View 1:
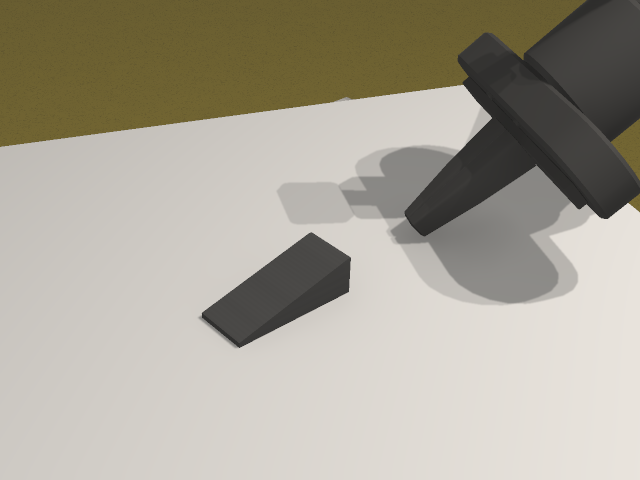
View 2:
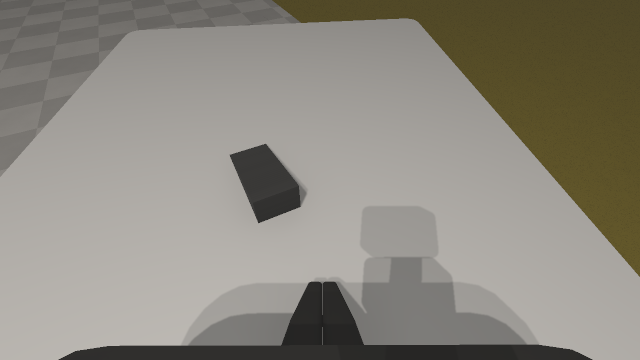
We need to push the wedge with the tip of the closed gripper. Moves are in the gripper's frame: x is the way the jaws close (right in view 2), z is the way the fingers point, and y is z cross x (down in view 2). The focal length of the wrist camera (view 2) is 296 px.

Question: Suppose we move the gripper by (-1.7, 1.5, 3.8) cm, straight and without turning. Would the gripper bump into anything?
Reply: Yes
